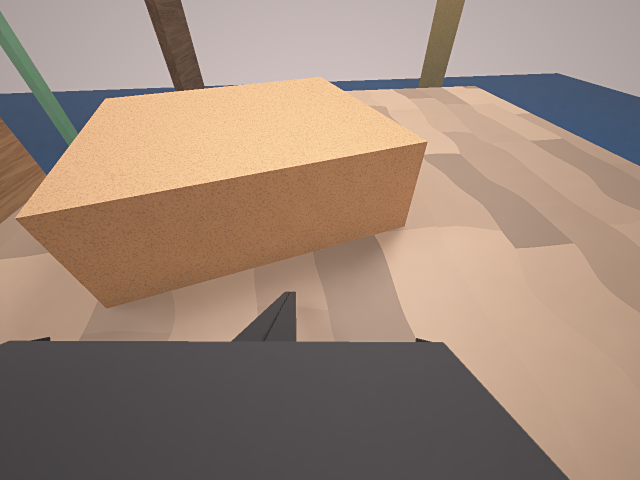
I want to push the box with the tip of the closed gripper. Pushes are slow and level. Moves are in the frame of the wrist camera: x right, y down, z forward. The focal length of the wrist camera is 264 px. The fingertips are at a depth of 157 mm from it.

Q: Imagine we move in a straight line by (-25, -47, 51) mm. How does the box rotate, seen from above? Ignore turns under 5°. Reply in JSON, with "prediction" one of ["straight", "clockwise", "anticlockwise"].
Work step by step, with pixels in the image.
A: The push goes from (290, 295) to (265, 222).
In the image, it goes mostly up.
The center of mass is at (245, 158). Projected to the push's height, it's at (250, 184).
The push's line passes through the center of mass.
Pushing up, through the center of mass, slides it with almost no turn.
Answer: {"prediction": "straight"}
